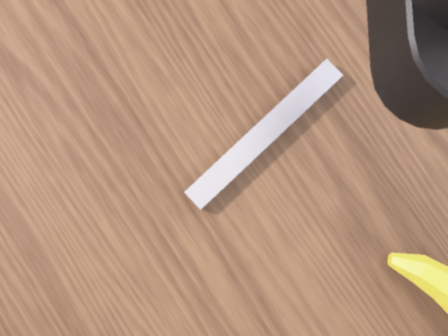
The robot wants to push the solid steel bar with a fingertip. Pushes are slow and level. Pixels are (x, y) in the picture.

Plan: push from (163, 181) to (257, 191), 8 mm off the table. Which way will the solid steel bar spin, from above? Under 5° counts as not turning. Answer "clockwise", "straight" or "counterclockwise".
counterclockwise
